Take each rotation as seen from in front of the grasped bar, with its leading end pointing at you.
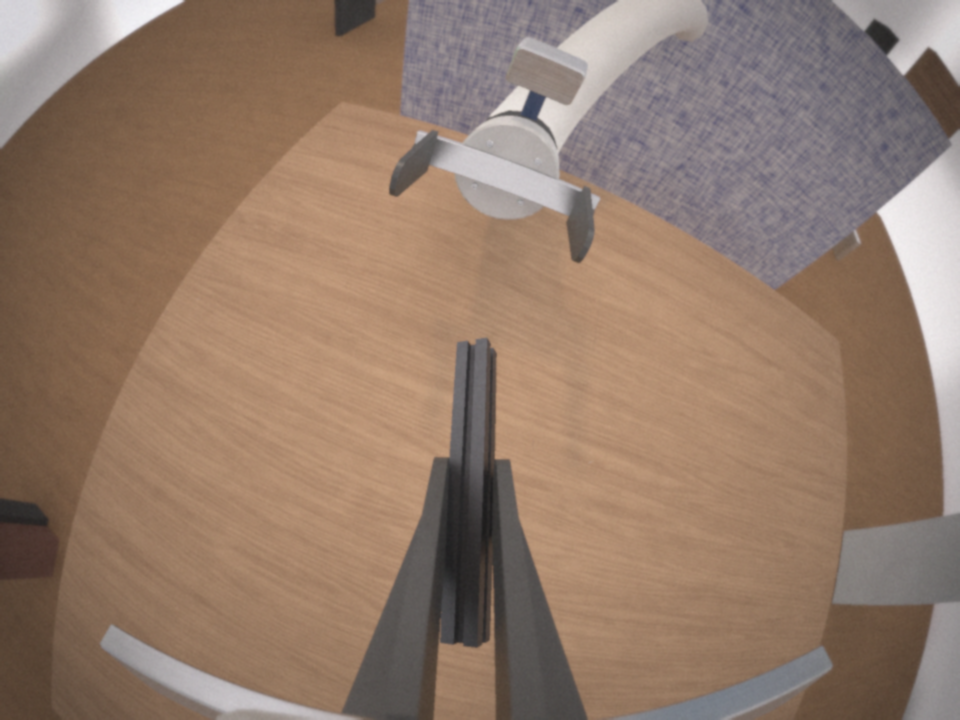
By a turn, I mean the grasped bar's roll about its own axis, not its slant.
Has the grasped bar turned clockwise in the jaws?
Yes

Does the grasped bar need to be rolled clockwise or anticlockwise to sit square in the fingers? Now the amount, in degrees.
21.1 degrees anticlockwise
